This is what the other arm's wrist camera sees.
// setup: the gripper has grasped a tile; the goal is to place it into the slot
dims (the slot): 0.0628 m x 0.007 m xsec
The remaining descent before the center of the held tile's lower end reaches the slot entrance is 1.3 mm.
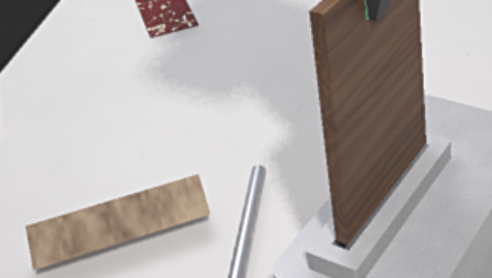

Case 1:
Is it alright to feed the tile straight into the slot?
Yes. It's lined up and straight, so push it straight in.
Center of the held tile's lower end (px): (384, 188)
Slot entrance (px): (383, 191)
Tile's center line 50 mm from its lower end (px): (375, 74)
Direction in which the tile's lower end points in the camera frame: [0.08, 0.89, 0.45]
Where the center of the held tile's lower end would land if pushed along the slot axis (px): (384, 191)
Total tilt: 0 degrees
